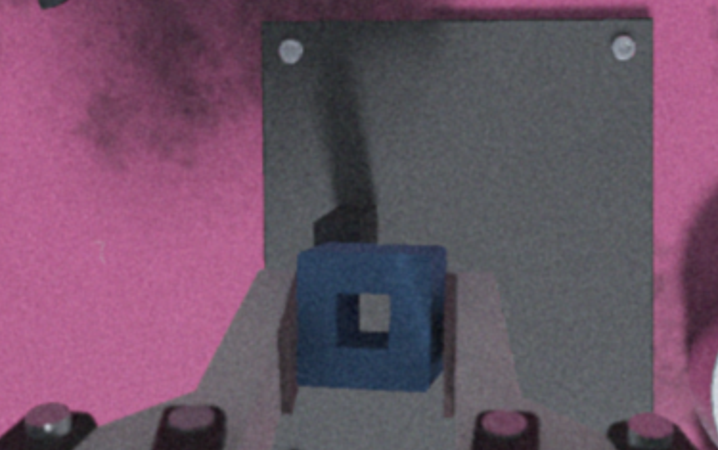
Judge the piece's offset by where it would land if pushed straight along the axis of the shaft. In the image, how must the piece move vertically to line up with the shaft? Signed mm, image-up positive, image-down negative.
+8.5 mm
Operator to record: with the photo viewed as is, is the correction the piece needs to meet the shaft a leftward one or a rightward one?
Leftward
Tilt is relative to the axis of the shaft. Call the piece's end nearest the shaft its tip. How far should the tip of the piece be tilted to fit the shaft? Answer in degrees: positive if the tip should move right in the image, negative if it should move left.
-8°
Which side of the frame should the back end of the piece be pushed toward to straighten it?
Right
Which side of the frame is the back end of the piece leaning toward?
Left
